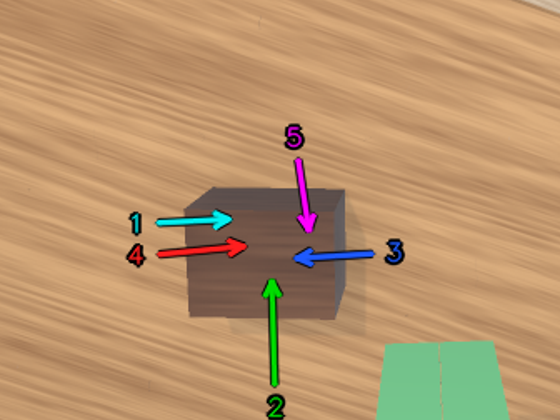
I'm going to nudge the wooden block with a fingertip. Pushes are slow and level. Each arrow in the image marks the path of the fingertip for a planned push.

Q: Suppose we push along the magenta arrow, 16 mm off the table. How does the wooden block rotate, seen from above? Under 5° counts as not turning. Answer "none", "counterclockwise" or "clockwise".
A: clockwise
